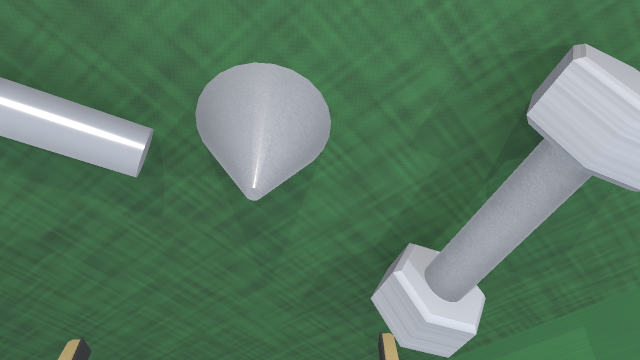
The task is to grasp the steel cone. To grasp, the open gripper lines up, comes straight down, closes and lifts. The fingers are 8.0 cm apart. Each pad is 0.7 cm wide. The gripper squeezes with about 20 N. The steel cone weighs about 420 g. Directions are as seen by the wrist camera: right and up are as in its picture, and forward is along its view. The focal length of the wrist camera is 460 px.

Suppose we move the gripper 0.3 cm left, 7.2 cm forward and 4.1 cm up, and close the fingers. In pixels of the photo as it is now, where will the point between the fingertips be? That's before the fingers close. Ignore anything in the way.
[257, 187]

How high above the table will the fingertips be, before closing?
3.0 cm

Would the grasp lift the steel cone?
No

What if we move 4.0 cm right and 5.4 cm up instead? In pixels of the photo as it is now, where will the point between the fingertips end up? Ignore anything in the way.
[378, 143]

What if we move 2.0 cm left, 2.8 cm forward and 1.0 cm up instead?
[188, 282]

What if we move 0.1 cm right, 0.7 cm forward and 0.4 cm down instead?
[240, 347]

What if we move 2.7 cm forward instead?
[248, 313]
